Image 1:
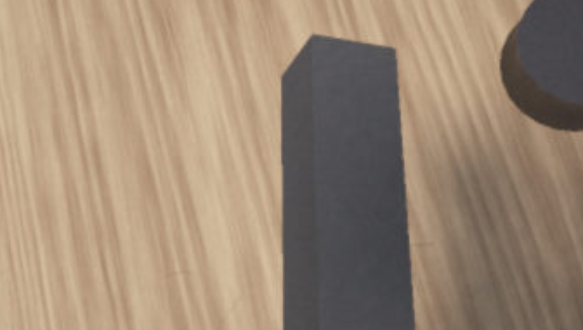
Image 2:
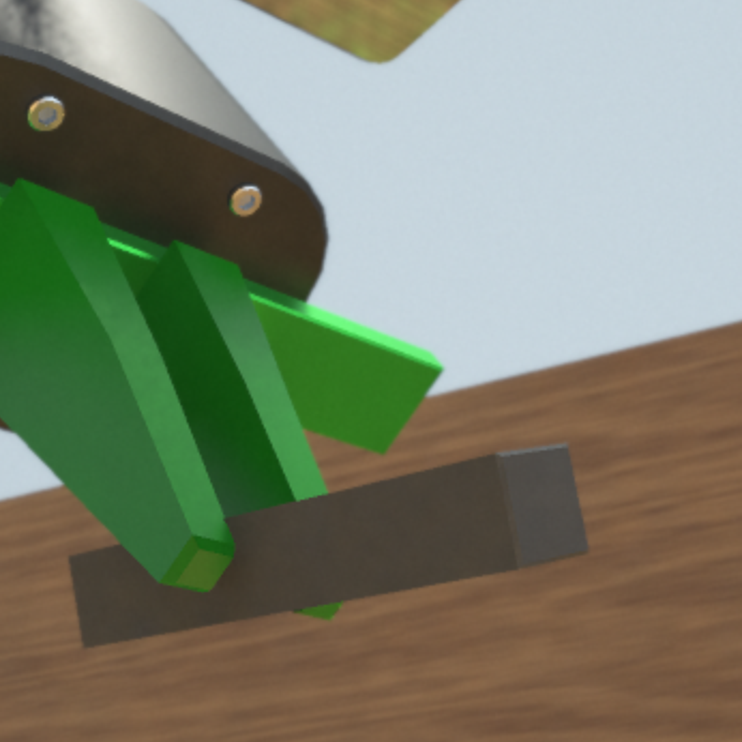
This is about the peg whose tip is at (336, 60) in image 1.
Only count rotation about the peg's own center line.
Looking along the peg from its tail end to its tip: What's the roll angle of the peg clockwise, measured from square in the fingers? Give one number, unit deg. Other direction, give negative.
18
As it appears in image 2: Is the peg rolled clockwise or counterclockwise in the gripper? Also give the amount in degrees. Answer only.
Counterclockwise, 18 deg
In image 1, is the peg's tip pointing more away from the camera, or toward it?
Away
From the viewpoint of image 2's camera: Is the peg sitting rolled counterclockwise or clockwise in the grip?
Counterclockwise
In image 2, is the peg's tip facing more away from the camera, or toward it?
Toward
